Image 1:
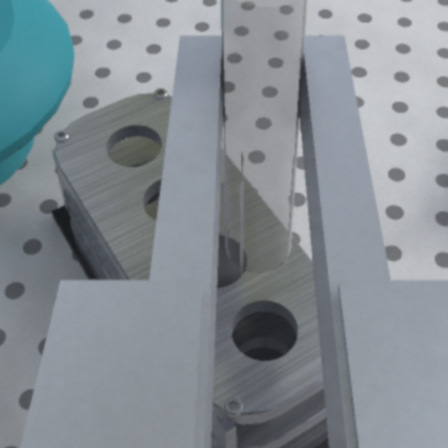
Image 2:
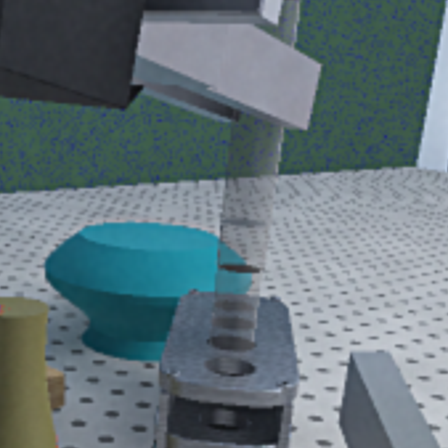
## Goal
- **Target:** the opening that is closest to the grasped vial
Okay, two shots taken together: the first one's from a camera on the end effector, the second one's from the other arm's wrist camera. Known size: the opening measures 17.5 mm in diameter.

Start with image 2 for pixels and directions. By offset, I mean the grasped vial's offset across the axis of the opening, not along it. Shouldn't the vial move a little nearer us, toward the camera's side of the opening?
Yes
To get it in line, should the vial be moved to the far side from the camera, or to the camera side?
To the camera side, 3.7 mm.
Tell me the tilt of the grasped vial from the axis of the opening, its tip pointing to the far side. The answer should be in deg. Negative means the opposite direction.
-0.9
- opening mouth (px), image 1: (264, 329)
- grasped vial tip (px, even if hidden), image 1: (258, 247)
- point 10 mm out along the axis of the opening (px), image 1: (265, 309)
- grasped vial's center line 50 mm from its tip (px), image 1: (261, 94)
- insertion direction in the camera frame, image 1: [0.00, 0.71, 0.70]
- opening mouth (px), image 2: (229, 366)
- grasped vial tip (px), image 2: (240, 268)
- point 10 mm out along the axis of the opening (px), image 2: (232, 337)
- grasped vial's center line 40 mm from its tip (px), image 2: (256, 137)
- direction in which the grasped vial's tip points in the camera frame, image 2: [-0.07, 0.93, 0.37]
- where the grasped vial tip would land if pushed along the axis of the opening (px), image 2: (230, 362)
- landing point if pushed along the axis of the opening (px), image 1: (256, 318)
